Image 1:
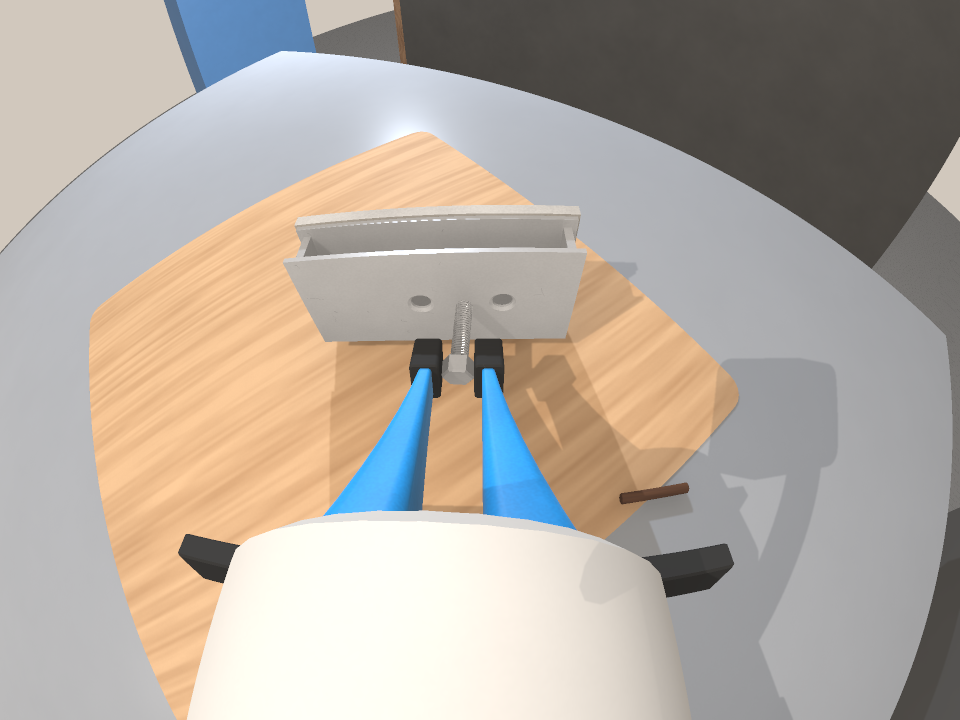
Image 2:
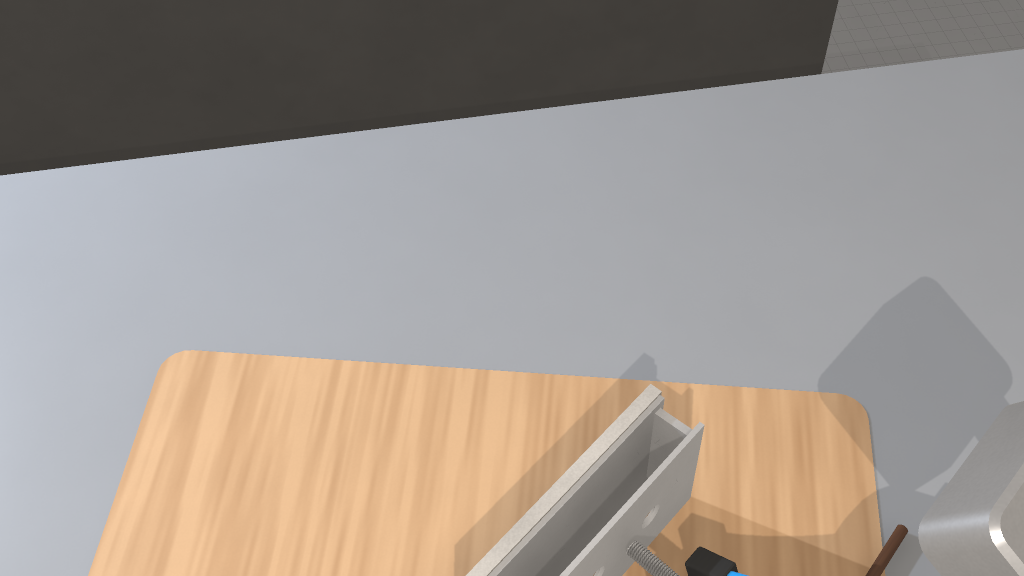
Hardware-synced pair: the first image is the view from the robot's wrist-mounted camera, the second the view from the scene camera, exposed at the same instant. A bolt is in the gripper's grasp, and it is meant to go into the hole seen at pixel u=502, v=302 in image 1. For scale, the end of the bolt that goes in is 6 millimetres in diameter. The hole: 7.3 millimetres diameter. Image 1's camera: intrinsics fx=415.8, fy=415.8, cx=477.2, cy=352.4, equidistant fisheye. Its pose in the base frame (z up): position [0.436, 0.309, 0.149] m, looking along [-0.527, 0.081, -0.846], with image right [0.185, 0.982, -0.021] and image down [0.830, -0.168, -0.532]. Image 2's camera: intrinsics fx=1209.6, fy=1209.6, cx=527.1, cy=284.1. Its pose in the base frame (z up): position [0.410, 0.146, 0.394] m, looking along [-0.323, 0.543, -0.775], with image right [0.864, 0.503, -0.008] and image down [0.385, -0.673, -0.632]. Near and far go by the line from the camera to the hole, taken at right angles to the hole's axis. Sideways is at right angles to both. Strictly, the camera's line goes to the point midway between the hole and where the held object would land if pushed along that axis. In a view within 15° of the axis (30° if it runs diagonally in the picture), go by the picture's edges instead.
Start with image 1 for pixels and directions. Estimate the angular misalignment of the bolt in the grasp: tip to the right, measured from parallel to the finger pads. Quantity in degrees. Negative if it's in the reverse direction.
+3
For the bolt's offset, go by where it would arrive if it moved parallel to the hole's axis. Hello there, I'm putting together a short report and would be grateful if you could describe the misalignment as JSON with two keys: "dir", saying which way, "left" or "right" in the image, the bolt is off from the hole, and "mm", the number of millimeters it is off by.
{"dir": "left", "mm": 13}
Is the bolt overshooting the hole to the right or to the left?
left
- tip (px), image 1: (464, 305)
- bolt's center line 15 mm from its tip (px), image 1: (460, 341)
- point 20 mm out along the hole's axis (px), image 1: (504, 350)
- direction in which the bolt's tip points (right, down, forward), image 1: [0.06, -0.85, 0.53]
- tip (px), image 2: (631, 546)
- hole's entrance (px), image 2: (650, 516)
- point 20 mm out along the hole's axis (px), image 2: (699, 552)
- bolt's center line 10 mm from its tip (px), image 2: (654, 566)
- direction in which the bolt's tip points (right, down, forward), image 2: [-0.72, -0.54, 0.44]
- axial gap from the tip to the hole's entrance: 2 mm
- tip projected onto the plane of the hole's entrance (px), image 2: (625, 542)
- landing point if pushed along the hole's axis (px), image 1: (464, 300)
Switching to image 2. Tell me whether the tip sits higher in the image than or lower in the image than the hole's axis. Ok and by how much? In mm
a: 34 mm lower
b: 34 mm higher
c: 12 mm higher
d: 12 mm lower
d
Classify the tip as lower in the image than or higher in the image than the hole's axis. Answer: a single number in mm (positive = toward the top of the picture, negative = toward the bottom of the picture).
-12
